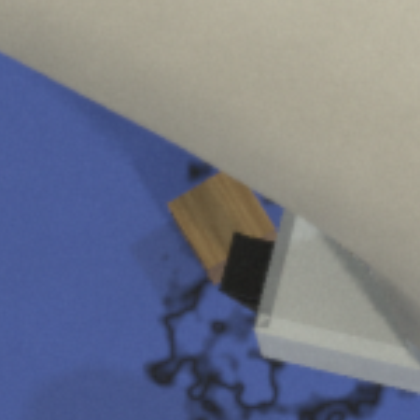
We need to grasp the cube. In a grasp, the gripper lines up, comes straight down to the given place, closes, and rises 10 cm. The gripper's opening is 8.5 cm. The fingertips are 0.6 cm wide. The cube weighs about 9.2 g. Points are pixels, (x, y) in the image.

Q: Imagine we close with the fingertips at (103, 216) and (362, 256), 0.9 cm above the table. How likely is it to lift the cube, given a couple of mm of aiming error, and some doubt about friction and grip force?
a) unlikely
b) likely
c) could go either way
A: c
